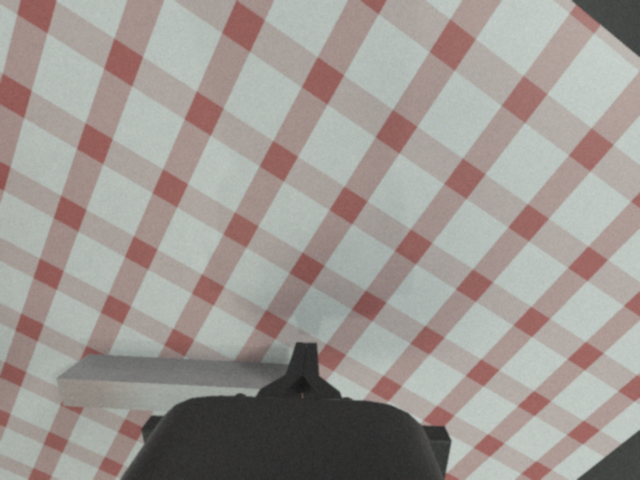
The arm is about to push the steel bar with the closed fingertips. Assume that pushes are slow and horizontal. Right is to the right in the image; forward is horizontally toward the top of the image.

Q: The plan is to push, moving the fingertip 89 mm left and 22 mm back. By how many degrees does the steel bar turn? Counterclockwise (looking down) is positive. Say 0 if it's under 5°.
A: 0
